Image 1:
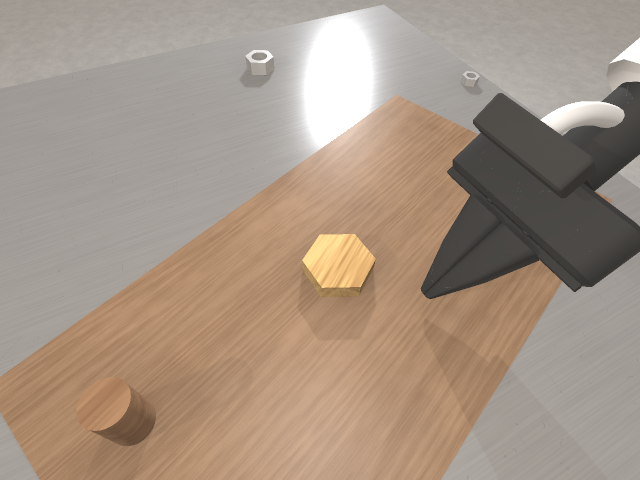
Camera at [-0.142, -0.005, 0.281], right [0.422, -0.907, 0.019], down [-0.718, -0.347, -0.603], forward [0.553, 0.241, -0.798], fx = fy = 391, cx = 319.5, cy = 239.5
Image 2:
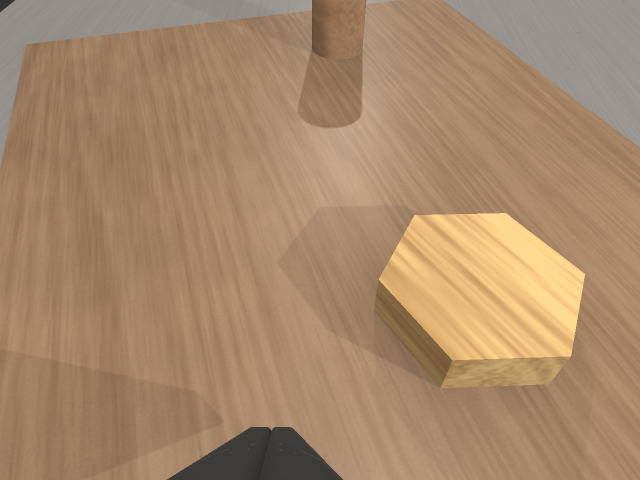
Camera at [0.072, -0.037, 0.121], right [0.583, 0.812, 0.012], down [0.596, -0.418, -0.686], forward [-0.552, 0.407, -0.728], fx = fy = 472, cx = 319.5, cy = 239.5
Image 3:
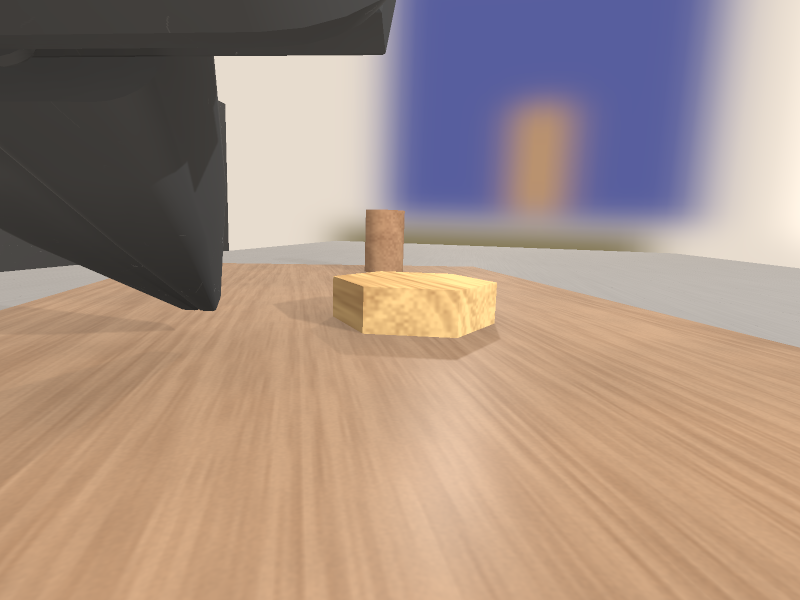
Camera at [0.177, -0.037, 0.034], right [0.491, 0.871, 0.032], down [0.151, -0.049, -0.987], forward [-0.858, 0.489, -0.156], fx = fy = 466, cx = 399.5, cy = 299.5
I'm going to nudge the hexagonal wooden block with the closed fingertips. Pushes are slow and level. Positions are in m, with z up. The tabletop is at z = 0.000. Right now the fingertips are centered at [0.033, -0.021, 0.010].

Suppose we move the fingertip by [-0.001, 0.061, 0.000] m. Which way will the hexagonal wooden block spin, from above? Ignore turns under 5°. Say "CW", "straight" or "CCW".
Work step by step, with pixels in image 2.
The push goes from [271, 436] to [451, 306].
In image 2, it goes mostly right.
The center of mass is at [476, 292]. Projected to the push's height, it's at [478, 287].
The push's line passes through the center of mass.
Pushing right, through the center of mass, slides it with almost no turn.
Answer: straight
